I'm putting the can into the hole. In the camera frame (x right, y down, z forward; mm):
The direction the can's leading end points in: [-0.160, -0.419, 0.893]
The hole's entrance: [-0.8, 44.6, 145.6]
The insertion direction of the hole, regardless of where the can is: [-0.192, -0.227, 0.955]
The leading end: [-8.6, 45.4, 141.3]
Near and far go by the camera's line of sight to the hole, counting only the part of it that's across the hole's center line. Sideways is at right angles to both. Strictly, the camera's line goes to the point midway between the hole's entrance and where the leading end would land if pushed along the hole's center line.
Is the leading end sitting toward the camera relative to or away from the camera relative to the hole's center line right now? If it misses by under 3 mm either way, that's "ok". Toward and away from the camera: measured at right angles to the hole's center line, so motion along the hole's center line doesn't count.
ok
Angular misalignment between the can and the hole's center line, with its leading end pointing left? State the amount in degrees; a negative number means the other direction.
-4.5
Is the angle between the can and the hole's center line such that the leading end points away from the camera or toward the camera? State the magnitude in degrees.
Toward, 10.8 deg
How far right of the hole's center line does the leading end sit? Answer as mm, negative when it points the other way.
-8.3
